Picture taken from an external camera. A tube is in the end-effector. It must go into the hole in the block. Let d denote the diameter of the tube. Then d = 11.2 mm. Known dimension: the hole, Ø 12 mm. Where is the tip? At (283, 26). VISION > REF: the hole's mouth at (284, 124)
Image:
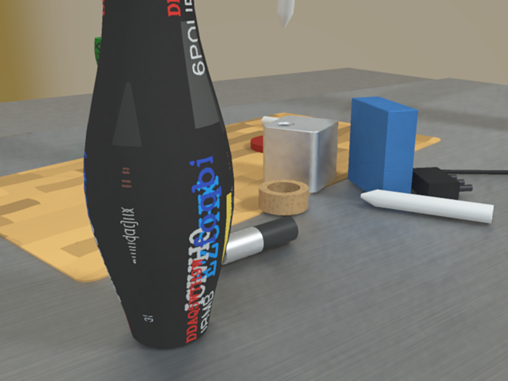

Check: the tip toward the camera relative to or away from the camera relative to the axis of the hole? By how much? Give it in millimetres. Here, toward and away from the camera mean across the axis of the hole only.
Unclear from this view: probably between 8.0 mm toward and 6.0 mm away. I'd look again from closer, or from another side.
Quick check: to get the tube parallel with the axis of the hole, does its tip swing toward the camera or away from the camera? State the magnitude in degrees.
Toward, 16 deg
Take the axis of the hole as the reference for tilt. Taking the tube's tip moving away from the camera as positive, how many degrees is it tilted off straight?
16°
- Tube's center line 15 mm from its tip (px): (285, 5)
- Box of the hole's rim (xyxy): [276, 122, 292, 126]
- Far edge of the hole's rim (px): (284, 122)
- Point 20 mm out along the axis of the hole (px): (285, 96)
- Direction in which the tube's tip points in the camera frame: [-0.08, 0.81, 0.59]
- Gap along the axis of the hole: 67.5 mm
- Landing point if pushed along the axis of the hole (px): (282, 123)
